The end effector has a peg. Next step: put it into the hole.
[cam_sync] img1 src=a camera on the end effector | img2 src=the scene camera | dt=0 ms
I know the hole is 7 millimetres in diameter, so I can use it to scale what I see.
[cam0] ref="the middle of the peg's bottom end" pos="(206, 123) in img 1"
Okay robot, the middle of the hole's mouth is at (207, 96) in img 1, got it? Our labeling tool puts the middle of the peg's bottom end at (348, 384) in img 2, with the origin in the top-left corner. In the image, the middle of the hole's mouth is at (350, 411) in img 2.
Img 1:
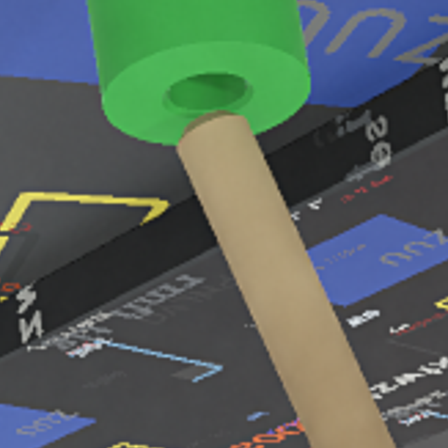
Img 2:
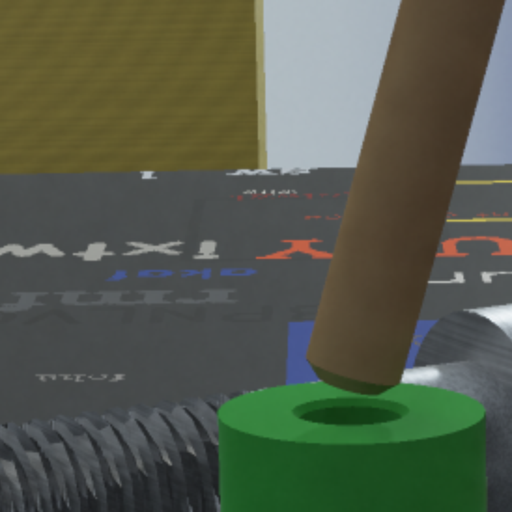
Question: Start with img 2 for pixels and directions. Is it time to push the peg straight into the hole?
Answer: Not yet. Swing the peg's back end 15.8° left, pivoting on its tip. Move the peg 1.0 mm away from the camera. Then guide it straight in.
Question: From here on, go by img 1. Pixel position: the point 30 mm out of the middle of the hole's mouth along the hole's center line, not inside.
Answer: (262, 424)
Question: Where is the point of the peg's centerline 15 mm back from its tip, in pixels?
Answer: (277, 278)
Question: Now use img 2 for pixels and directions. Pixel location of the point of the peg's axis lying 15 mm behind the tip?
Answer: (405, 174)
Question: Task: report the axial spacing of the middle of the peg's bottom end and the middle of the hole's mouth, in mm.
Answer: 2.1
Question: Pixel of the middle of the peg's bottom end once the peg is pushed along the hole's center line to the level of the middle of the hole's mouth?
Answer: (349, 414)
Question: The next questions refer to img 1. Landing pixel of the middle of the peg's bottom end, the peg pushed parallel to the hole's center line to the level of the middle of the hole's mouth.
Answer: (203, 101)
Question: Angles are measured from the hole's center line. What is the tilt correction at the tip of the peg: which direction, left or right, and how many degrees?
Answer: Right, 14.8°
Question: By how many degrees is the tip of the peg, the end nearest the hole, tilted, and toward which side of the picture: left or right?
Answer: 14.8° to the left
